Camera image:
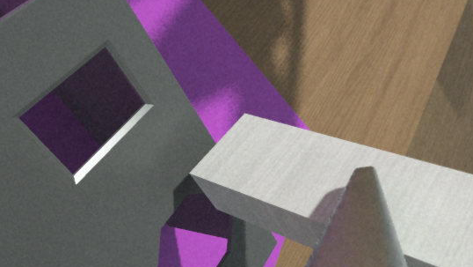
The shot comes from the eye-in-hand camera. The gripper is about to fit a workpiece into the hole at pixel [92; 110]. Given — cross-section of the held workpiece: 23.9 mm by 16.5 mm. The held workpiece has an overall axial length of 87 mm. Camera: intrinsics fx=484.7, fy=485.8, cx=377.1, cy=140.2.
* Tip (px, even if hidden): (228, 160)
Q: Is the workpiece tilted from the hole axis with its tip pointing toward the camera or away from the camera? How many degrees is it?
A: Away, 4°
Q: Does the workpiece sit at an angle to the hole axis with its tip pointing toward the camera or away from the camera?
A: Away
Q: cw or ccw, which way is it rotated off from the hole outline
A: ccw
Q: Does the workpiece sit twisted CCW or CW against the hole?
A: It sits twisted 2° CCW.
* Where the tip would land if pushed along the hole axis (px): (207, 157)
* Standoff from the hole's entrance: 7.9 mm
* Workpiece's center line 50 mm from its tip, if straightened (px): (385, 181)
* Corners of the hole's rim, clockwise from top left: (21, 118), (107, 46), (148, 104), (76, 176)
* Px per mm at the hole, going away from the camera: 4.1
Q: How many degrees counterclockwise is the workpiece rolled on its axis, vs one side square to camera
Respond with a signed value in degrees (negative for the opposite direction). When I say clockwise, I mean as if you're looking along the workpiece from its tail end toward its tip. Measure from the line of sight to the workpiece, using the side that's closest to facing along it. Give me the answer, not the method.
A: -29
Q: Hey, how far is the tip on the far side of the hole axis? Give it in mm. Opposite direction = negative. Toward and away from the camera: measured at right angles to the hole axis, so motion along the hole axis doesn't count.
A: 38.4
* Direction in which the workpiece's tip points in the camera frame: [-0.86, -0.22, 0.47]
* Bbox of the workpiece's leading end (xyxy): [190, 116, 261, 204]
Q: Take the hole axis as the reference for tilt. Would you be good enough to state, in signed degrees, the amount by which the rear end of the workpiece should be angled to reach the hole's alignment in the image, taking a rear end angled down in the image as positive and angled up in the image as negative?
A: -8°
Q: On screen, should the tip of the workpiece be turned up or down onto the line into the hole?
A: down
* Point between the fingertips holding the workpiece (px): (377, 202)
